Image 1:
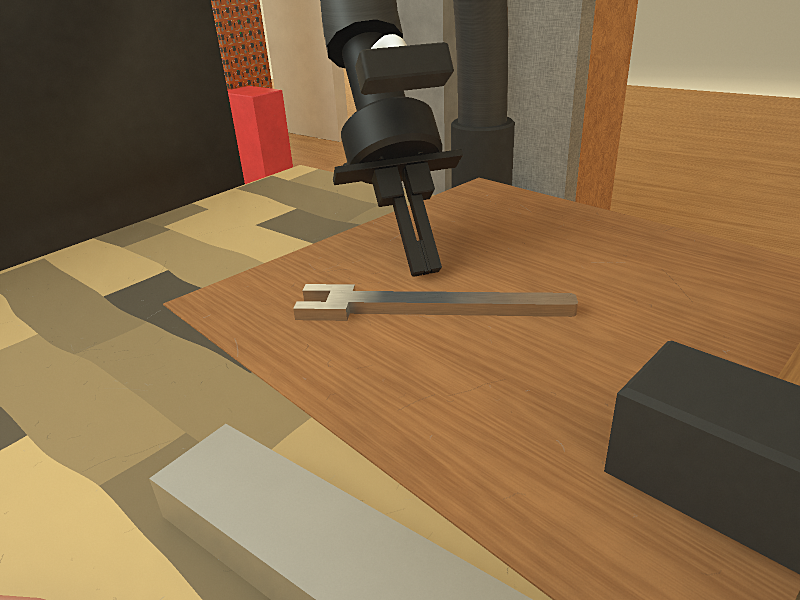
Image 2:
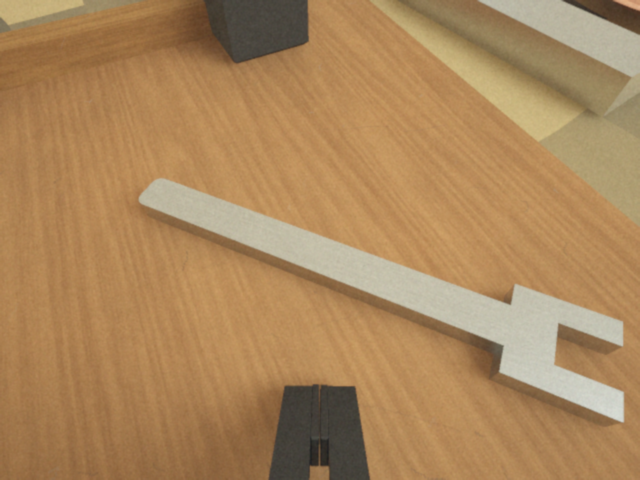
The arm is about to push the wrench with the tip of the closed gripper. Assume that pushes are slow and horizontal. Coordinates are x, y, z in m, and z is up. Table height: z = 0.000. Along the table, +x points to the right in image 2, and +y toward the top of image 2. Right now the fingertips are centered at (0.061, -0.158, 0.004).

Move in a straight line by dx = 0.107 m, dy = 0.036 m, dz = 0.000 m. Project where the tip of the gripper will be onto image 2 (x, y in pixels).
(588, 301)

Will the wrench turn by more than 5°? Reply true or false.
true
